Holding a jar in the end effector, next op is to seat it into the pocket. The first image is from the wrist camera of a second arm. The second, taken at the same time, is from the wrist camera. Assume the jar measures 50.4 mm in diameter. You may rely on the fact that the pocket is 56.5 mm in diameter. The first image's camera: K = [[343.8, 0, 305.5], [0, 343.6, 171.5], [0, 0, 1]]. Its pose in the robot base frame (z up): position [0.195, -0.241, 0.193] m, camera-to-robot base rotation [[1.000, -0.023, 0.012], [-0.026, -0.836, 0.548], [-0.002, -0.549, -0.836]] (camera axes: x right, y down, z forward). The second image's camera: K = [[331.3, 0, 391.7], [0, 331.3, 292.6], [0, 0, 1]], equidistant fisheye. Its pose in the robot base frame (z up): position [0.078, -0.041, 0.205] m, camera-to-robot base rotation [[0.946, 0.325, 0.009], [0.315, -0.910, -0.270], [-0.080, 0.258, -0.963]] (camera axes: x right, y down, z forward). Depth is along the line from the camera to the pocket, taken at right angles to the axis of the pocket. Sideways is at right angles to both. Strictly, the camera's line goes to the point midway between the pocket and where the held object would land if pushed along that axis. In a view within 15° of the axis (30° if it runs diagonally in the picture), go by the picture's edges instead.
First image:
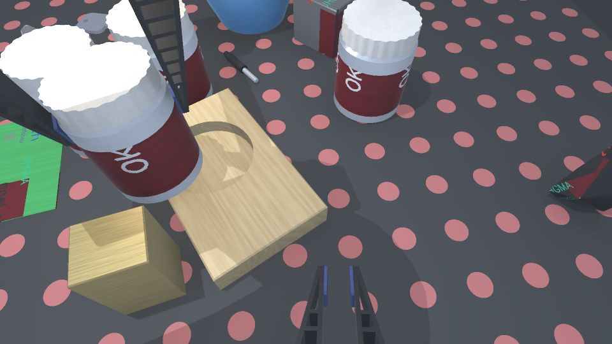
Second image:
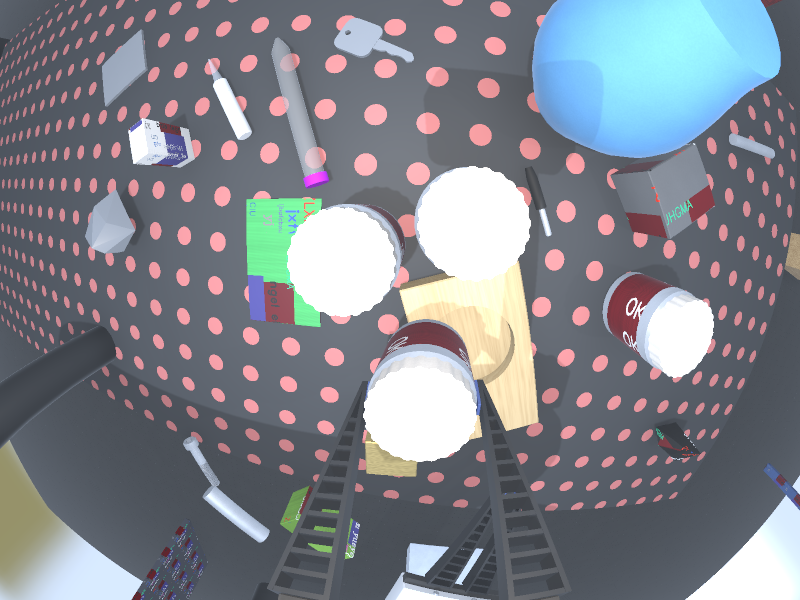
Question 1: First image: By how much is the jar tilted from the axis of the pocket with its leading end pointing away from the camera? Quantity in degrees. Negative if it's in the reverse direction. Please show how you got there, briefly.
Leading end at [162, 169]
50 mm back along its center line: [119, 107]
If it were straight, that would be at [125, 111]
The difference has a component of 6.4 px farther from the camera
At about 1.42 px/mm, that's 6.4 / 1.42 = 4.5 mm
Its rear end leans asin(4.5 / 50) = 5° that way, so its leading end points closer to the camera
=> -5

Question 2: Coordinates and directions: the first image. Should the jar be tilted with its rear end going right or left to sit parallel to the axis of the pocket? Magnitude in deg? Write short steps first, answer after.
Leading end at [162, 169]
50 mm back along its center line: [119, 107]
If it were straight, that would be at [125, 111]
The difference has a component of 4.3 px left
At about 2.24 px/mm, that's 4.3 / 2.24 = 1.9 mm
Its rear end leans asin(1.9 / 50) = 2° that way, so its leading end points right
=> 2 degrees right

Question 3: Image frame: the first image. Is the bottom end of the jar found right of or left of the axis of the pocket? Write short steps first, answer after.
Leading end at [162, 169], pocket at [208, 154]
Gap along the axis ≈ 4.1 mm
Pushed straight in, it lands at [164, 172]
Its miss has a component of 47.4 px left
Scale that way ≈ 1.69 px/mm
Offset = 47.4 / 1.69 = 28.0 mm
=> Left
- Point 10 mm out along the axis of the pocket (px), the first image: [204, 145]
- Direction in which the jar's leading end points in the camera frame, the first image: [0.08, 0.59, 0.80]
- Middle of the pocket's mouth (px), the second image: [471, 349]
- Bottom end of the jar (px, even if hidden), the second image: [426, 358]
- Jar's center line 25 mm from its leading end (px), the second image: [424, 374]
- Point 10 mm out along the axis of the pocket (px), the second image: [473, 356]
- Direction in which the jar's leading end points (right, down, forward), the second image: [0.13, -0.18, 0.97]
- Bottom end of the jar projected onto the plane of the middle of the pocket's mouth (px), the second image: [426, 355]
